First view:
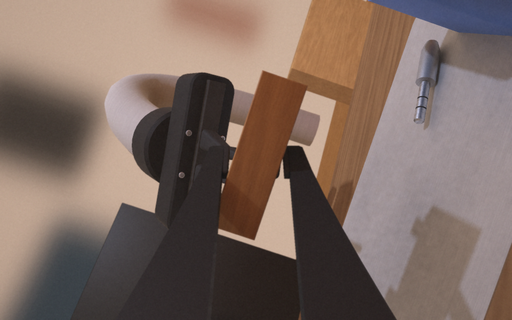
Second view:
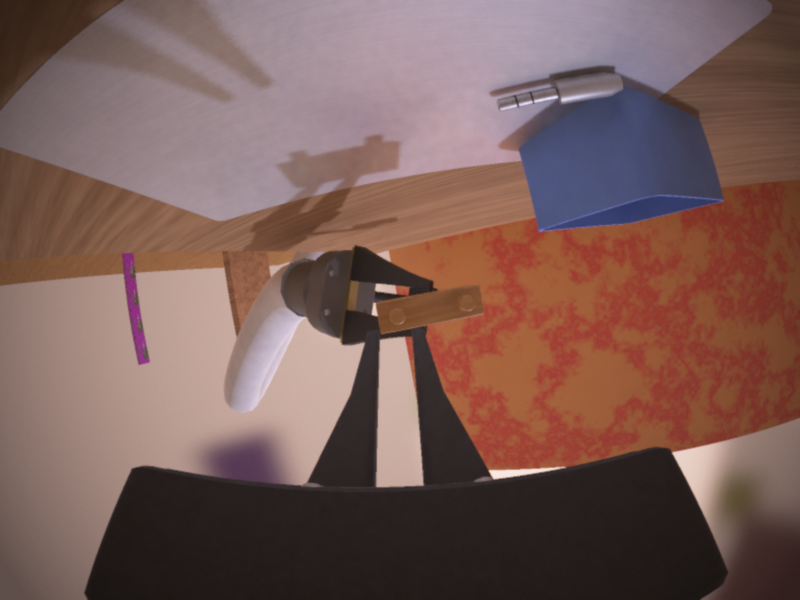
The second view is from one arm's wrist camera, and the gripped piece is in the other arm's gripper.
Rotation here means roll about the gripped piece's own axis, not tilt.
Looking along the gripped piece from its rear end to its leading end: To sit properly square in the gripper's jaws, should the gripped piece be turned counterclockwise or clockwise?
Counterclockwise
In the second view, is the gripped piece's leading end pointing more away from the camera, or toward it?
Toward
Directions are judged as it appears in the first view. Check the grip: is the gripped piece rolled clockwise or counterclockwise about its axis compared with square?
Clockwise
